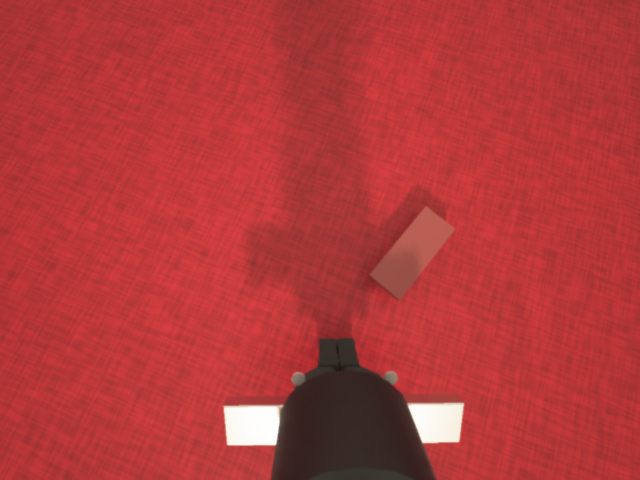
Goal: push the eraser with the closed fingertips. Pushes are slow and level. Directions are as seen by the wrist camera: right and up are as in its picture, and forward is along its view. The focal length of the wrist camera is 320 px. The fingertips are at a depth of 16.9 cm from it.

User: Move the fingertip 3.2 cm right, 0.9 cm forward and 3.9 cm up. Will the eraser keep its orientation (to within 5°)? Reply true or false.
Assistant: true

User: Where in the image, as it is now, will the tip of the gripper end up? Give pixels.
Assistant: [392, 276]

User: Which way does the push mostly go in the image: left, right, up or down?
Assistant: up

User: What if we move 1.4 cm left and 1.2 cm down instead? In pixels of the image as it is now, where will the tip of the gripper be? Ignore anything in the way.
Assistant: [310, 374]
